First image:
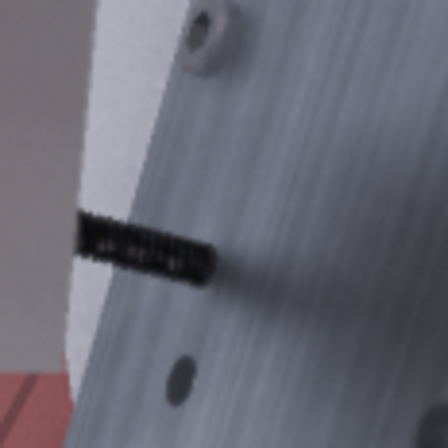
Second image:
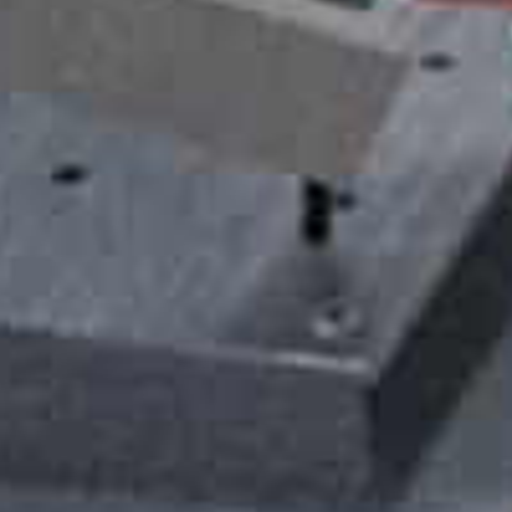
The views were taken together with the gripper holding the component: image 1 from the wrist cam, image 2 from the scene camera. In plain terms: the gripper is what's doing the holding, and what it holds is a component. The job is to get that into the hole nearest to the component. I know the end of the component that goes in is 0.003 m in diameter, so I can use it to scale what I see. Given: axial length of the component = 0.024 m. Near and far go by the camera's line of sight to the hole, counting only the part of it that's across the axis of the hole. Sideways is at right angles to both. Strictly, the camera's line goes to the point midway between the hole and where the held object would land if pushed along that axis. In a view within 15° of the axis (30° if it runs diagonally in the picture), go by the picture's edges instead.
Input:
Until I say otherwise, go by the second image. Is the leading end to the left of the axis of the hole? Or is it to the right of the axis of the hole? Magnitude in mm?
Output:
2.7 mm left
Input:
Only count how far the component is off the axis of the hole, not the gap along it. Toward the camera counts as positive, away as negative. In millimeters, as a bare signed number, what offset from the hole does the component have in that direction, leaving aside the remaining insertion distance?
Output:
6.9
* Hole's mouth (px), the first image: (180,380)
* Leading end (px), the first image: (207,266)
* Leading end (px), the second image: (315,237)
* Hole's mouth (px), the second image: (339,201)
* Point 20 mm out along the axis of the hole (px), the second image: (316,14)
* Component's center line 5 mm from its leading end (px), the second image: (316,190)
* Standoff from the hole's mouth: 0.3 mm
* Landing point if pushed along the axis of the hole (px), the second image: (315,240)
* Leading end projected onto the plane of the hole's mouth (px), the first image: (211,268)
